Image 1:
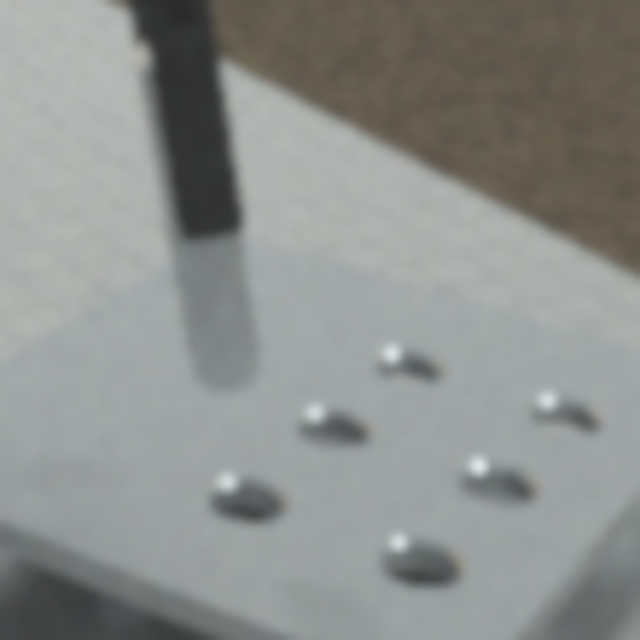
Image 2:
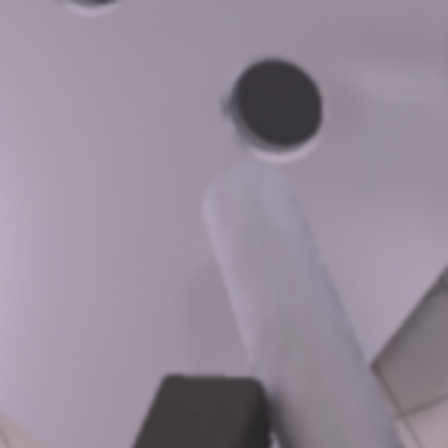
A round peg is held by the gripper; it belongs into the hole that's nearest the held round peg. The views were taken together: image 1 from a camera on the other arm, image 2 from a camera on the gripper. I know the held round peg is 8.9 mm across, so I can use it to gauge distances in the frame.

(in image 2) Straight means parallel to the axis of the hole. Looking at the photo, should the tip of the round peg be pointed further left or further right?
It should be pointed further right.
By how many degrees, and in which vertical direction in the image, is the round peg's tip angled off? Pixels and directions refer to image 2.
12° up
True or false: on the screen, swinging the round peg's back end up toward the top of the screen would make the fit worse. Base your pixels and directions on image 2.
False
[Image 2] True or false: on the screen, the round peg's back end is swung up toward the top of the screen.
False
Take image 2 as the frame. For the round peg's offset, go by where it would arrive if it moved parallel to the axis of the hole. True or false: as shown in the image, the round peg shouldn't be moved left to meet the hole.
False
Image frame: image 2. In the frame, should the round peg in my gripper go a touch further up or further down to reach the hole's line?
up
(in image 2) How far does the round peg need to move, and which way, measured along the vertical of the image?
4 mm toward the top
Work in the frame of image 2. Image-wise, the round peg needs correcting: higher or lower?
Higher
